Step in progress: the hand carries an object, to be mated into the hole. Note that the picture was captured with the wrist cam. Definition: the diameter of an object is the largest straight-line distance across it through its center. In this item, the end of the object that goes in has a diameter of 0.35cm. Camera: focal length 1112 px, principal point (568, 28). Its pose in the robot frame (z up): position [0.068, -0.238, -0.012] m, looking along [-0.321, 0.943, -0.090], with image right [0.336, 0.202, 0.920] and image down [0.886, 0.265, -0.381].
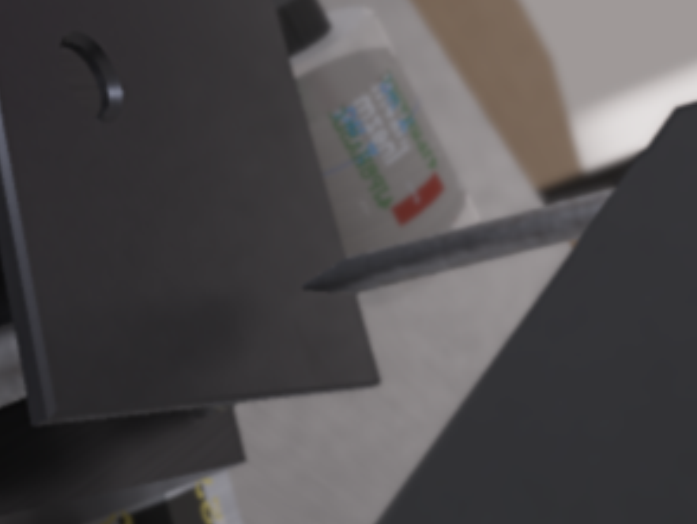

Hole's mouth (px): (92, 76)
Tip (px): (304, 287)
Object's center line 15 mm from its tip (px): (443, 252)
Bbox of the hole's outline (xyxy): [66, 39, 117, 113]
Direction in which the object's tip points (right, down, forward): [-0.90, 0.28, 0.32]
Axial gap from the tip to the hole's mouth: 2.7 mm
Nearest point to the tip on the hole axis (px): (122, 63)
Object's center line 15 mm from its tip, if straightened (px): (450, 228)
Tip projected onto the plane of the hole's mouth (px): (278, 297)
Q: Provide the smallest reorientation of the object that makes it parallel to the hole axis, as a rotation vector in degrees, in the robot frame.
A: [-11, -9, 0]
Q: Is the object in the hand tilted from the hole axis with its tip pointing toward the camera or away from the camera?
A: Away
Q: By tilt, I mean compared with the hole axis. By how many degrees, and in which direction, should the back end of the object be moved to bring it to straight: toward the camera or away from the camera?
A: 14°, away from the camera
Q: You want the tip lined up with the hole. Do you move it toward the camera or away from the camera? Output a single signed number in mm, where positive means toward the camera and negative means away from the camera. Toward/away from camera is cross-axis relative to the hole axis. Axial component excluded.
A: 16.6
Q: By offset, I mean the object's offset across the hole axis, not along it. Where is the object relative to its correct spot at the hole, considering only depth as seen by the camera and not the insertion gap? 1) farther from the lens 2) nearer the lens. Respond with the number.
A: 1
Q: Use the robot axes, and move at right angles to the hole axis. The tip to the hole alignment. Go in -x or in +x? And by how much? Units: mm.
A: 17.2 mm -x
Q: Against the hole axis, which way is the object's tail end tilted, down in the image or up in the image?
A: Down
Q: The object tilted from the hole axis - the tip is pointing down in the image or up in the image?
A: Up
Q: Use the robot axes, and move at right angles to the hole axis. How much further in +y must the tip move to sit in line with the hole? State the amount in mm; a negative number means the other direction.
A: -23.1
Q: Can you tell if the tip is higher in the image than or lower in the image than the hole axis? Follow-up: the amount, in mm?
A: 23.6 mm lower
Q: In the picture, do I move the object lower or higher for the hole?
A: Move it higher in the picture.
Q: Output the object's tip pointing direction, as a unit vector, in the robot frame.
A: [-0.16, 0.20, -0.97]
